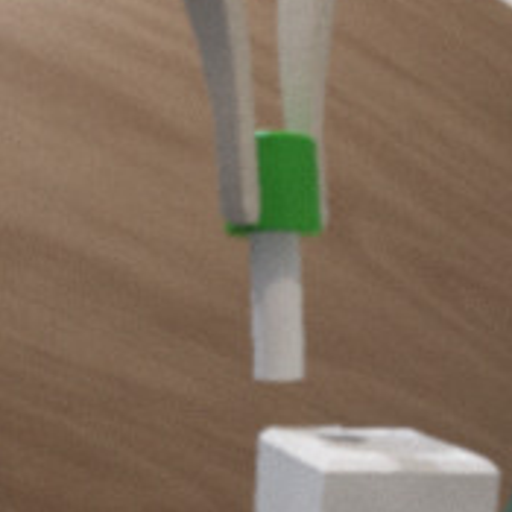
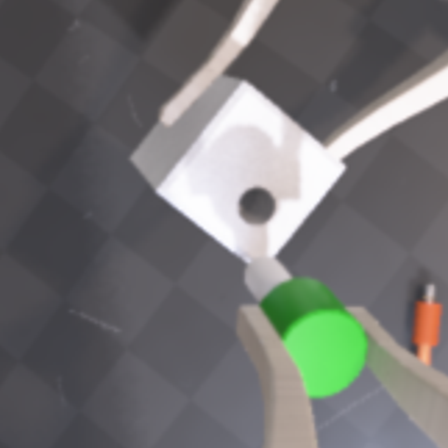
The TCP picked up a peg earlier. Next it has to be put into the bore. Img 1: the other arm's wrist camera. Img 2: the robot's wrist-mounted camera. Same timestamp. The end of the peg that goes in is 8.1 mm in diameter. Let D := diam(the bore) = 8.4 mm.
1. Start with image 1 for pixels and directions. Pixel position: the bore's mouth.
(341, 438)
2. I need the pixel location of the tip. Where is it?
(279, 378)
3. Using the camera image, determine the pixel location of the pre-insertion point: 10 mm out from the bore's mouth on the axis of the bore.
(344, 376)
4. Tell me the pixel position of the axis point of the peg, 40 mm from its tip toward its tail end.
(268, 141)
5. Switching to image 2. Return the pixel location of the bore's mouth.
(256, 206)
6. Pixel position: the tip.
(263, 274)
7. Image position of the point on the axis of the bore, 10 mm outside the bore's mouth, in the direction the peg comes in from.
(268, 216)
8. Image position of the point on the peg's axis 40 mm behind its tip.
(323, 354)
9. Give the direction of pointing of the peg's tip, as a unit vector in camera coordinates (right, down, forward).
[-0.01, -0.40, 0.92]
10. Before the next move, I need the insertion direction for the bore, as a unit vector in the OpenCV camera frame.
[-0.01, -0.34, 0.94]
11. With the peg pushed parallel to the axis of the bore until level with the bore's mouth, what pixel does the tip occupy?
(253, 263)
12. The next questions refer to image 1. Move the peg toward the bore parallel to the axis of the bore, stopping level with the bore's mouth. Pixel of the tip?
(277, 427)
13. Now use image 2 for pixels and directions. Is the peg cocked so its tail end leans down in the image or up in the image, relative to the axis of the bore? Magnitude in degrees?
Down, 4 degrees
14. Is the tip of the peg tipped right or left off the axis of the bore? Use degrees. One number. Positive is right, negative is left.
0
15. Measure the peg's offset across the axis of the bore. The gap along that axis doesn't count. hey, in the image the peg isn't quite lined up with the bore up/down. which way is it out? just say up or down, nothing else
down
